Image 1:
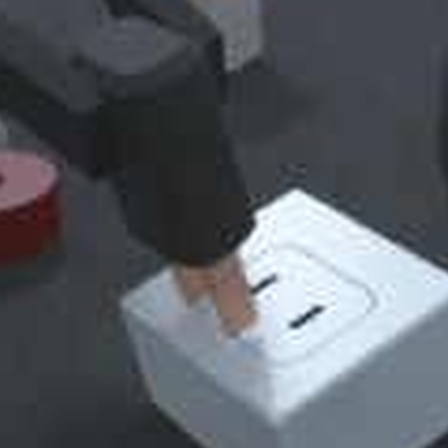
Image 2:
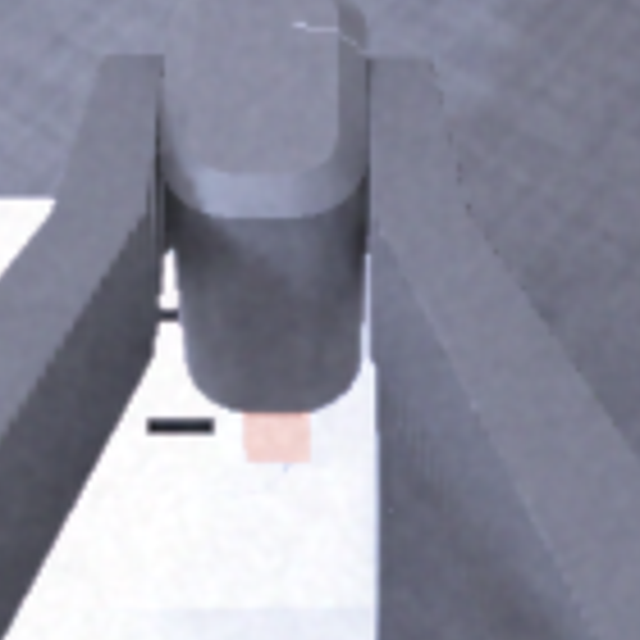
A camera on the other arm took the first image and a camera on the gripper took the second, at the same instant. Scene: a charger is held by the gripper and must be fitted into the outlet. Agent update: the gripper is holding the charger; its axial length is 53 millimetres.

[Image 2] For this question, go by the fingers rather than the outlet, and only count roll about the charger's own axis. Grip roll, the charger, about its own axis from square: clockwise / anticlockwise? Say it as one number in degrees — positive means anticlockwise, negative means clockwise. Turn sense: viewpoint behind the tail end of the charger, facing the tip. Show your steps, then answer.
Across its tip, its midline runs from (246, 399) to (311, 400)
Square in the fingers, that would run from (246, 399) to (311, 400)
So it's rolled about 0°
So: 0

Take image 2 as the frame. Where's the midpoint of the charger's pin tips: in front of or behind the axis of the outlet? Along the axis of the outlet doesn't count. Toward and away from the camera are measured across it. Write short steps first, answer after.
Image 2: tip at (278, 399), outlet at (183, 369)
Image 1: tip at (221, 313), outlet at (283, 301)
Let g be the gap along the axis, d the offset away from image 2's camera, and s the offset to the right in image 2
s ≈ 8.8 mm
In image 2 it looks -4.7 mm out along the axis: 0.51 g + 0.86 d - 0.04 s = -4.7
In image 1 it looks 0.6 mm out along the axis: 0.78 g - 0.49 d - 0.39 s = 0.6
Solving: g = 1.5 mm, d = -5.9 mm
So: in front

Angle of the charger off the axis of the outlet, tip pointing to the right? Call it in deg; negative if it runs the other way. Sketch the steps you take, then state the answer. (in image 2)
Tip at (278, 399)
50 mm back along its center line: (265, 97)
If it were straight, that would be at (242, 89)
The difference has a component of 21.2 px to the right
At about 12.78 px/mm, that's 21.2 / 12.78 = 1.7 mm
Its tail end leans asin(1.7 / 50) = 2° that way, so its tip points to the left
So: -2

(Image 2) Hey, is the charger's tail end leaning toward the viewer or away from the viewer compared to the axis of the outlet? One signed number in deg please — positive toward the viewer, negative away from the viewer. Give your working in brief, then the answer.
If it were straight, the charger would be seen about 29° from end-on
It's seen about 28° from end-on
Its tail end leans 29 - 28 = 1° toward the viewer, so its tip points away from the viewer
So: 1
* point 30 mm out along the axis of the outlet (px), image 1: (246, 155)
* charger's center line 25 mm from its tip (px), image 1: (181, 195)
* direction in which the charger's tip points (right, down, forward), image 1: [0.26, 0.83, 0.49]
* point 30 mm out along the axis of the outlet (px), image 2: (152, 199)
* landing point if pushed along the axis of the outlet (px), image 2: (279, 406)
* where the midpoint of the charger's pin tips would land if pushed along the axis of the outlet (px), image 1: (223, 319)
